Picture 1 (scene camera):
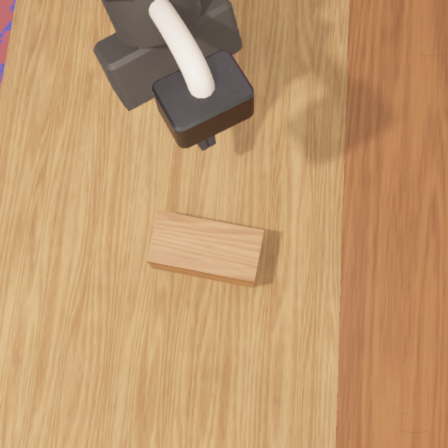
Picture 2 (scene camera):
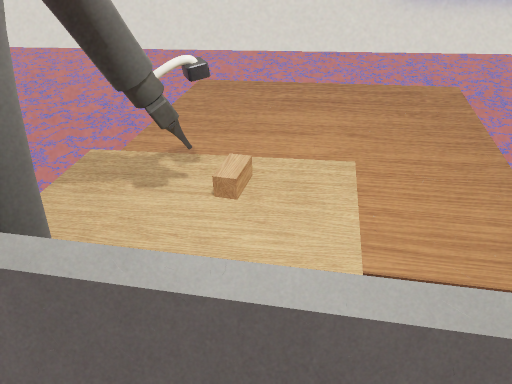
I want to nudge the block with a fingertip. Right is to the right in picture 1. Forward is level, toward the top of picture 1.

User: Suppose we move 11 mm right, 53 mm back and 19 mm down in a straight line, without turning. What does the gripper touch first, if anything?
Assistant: Nothing
